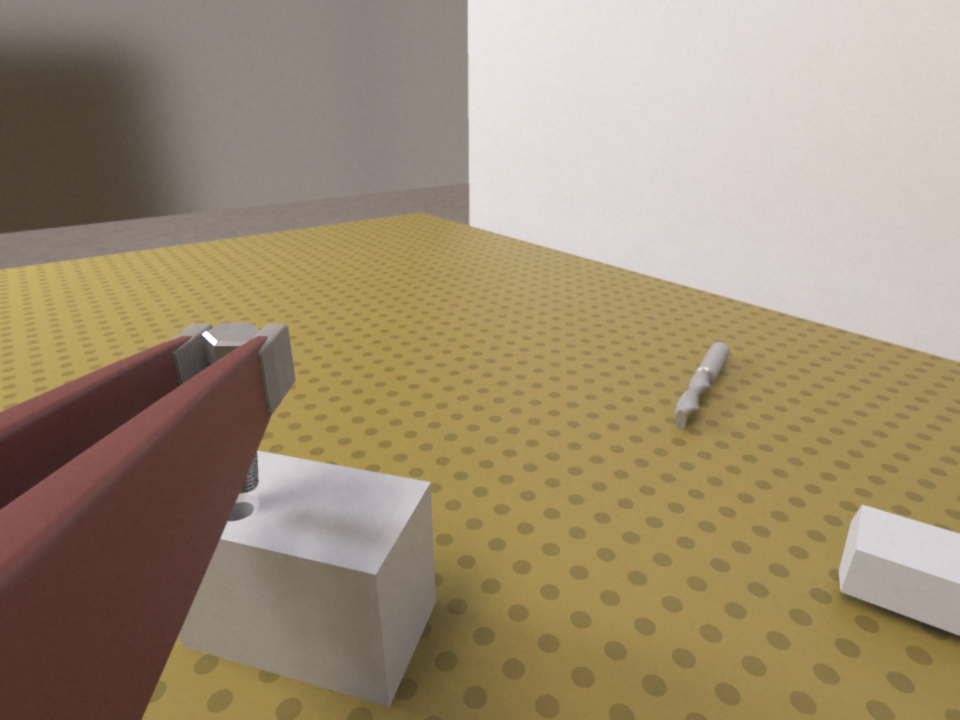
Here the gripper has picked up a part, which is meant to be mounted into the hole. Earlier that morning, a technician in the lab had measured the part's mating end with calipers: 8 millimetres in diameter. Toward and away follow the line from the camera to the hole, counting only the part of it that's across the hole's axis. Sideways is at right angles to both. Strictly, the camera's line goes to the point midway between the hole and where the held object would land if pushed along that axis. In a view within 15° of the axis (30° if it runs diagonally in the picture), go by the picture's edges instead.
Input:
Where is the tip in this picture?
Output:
[243, 485]
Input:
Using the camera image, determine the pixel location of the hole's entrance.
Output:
[237, 507]
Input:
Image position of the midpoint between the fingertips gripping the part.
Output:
[244, 353]
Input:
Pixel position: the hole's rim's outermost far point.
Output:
[235, 498]
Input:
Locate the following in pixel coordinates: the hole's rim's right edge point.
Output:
[253, 502]
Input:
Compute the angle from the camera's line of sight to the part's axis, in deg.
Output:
52°
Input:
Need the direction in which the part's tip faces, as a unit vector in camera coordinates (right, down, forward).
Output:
[-0.13, 0.90, 0.43]
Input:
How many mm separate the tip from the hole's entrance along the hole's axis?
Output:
8 mm
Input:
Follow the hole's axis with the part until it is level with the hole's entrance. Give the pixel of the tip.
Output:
[248, 507]
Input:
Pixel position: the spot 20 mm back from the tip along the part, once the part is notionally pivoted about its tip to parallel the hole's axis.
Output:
[230, 422]
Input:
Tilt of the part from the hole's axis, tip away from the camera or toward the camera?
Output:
away
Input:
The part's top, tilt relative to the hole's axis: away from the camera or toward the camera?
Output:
toward
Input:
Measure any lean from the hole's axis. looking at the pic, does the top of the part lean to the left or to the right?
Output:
right
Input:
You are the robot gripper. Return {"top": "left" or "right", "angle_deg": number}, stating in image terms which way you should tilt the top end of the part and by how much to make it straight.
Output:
{"top": "left", "angle_deg": 6}
